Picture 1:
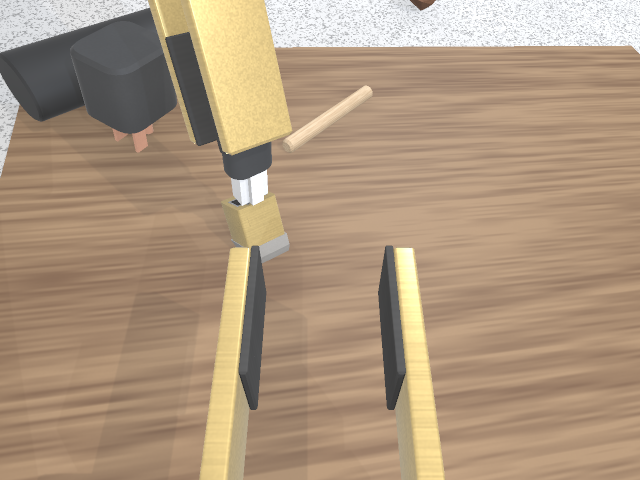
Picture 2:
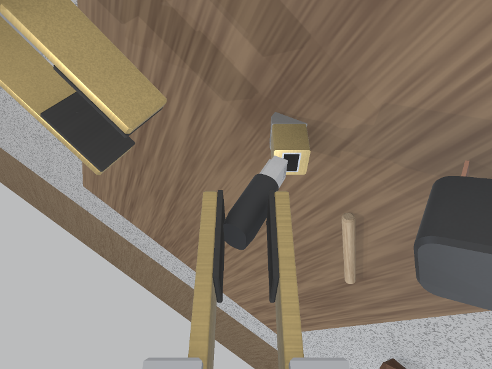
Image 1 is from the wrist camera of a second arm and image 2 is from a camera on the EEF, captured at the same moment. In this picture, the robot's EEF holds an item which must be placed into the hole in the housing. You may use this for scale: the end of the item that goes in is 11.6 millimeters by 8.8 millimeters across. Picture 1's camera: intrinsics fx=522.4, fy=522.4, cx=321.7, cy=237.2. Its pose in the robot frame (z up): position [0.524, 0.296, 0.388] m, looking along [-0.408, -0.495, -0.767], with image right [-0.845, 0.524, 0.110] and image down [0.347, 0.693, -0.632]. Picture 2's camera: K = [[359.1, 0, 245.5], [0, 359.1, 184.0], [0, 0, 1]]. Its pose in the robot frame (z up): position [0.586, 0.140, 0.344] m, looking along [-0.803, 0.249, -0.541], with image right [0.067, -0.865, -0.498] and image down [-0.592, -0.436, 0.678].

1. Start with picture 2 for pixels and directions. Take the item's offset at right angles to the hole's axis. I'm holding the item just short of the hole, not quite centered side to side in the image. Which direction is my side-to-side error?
Leftward.
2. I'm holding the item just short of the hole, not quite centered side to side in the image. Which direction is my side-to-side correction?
Rightward.
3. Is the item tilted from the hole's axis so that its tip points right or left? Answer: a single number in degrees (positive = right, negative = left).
27
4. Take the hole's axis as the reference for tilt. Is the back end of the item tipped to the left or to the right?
left
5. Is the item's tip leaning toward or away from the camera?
It's leaning away from the camera.
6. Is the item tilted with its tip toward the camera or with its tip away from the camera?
It's tilted 8° with its tip away from the camera.
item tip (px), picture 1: (250, 194)
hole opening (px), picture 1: (247, 198)
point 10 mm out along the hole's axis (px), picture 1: (240, 174)
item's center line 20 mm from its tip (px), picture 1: (247, 155)
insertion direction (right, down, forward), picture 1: [0.20, 0.88, 0.44]
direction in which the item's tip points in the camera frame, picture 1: [-0.05, 0.63, 0.77]
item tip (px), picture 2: (280, 166)
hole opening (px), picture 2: (290, 162)
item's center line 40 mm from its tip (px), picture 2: (238, 230)
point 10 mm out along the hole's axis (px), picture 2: (292, 179)
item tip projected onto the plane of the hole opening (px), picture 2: (279, 162)
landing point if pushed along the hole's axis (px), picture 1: (252, 201)
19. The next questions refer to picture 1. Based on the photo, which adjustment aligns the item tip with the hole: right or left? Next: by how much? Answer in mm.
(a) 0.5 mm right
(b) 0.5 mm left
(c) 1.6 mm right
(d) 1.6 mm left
d
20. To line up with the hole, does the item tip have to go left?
yes
